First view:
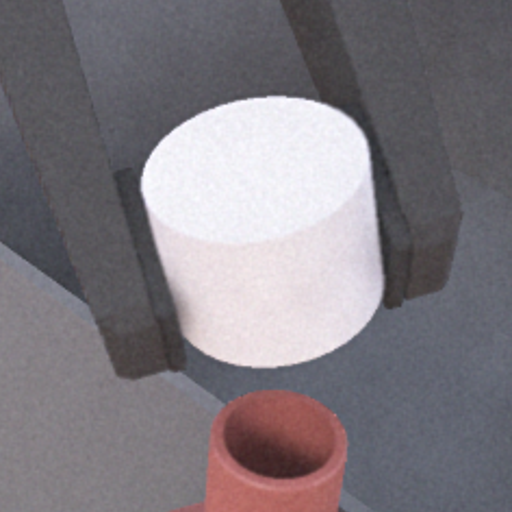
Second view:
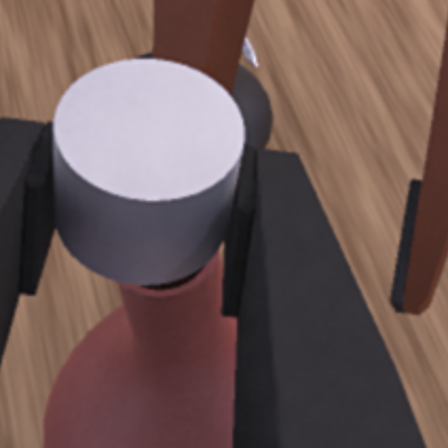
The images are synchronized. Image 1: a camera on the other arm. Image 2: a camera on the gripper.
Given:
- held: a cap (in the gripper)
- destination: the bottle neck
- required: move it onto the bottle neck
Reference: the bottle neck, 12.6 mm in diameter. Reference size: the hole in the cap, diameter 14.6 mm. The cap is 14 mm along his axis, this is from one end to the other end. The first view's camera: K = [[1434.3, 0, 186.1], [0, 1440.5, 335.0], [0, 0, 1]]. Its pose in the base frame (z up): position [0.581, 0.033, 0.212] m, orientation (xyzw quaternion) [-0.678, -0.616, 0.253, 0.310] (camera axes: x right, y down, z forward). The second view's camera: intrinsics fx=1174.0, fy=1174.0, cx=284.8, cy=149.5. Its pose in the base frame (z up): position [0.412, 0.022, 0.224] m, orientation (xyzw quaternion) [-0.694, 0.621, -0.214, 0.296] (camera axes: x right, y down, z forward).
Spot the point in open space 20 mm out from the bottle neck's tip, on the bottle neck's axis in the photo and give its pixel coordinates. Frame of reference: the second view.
(137, 138)
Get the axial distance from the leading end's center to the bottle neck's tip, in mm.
13 mm
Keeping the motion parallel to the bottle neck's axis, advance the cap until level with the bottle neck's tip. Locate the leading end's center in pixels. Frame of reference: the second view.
(160, 288)
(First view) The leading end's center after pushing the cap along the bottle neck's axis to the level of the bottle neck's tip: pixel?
(265, 399)
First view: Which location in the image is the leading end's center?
(277, 292)
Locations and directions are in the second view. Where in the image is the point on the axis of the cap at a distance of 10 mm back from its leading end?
(147, 153)
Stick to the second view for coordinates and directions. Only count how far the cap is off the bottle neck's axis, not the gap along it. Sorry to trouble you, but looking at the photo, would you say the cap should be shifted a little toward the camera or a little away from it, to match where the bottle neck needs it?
away
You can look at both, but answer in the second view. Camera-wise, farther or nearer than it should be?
Nearer
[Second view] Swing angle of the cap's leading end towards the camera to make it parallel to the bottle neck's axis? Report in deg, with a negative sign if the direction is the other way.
5
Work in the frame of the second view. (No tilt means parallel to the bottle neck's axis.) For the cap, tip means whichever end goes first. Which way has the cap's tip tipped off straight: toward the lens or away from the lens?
Away from the lens, by 5°.
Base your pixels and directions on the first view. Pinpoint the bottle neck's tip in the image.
(279, 436)
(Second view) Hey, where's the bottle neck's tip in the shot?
(165, 254)
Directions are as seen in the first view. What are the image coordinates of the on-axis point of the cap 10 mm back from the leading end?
(261, 205)
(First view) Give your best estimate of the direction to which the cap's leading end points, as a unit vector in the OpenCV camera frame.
[0.18, 0.70, 0.69]
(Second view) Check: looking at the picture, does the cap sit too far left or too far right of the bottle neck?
Too far left
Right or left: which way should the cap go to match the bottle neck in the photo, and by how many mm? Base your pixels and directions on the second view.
Right, 1 mm
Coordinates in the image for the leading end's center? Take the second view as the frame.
(142, 214)
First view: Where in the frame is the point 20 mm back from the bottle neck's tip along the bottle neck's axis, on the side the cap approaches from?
(299, 269)
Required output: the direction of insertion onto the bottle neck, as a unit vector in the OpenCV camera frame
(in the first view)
[-0.04, 0.73, 0.68]
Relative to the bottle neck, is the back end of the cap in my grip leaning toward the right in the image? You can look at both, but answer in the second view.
Yes
